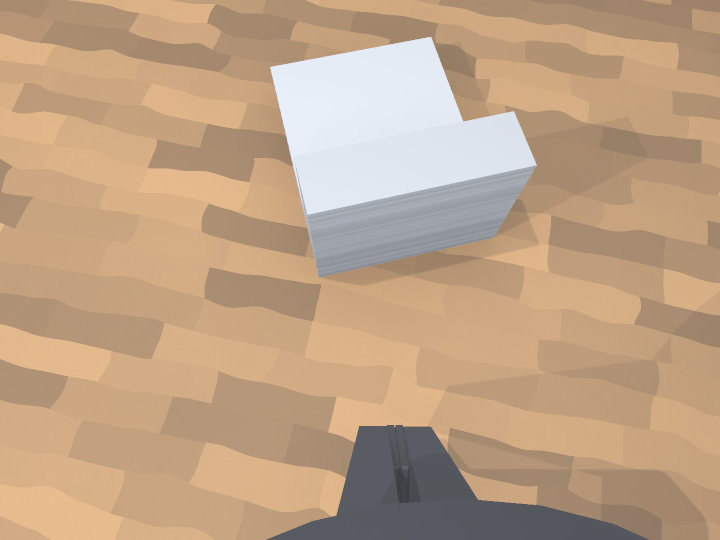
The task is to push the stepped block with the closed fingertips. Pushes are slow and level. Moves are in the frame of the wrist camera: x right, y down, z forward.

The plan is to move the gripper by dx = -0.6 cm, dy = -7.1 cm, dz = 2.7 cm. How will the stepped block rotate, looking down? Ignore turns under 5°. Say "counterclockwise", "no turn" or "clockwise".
clockwise

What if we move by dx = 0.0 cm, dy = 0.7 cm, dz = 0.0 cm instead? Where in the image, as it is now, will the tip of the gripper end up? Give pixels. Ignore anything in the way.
(394, 470)

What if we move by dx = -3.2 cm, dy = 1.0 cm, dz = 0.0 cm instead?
(266, 480)
